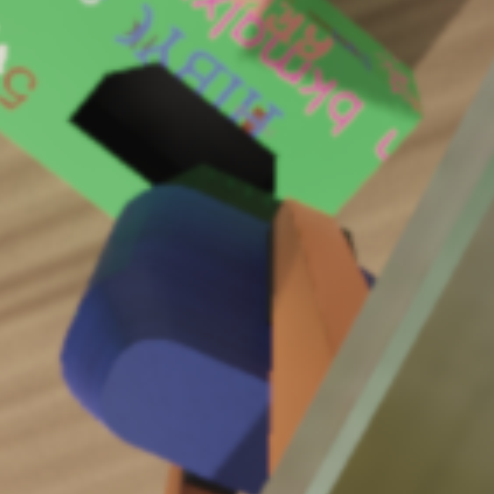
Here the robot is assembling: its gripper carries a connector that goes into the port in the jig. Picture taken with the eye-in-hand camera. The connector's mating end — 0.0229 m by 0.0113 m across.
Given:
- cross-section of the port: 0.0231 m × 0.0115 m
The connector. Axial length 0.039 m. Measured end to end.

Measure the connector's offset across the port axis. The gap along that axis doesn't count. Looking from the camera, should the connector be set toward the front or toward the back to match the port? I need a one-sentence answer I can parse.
It should be set toward the front.
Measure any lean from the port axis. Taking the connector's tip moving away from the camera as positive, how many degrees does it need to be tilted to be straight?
-2°
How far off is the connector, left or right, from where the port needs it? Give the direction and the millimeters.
8 mm right
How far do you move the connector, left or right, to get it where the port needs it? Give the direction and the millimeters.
8 mm left
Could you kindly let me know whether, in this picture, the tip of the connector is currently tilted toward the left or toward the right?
The tip is tilted toward the right.
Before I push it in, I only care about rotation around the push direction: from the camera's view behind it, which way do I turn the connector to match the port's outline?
Clockwise
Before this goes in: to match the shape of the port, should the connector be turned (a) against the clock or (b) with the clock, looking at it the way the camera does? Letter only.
b
